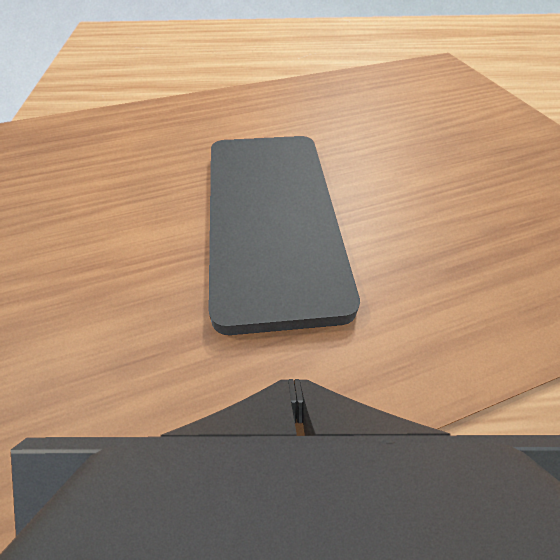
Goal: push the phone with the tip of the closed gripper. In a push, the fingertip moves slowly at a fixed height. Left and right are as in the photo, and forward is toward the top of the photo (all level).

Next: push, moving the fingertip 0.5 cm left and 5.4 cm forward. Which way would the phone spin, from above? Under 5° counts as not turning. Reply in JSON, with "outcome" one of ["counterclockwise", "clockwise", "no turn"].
{"outcome": "no turn"}

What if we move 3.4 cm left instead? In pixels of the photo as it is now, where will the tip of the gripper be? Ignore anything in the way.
[203, 388]
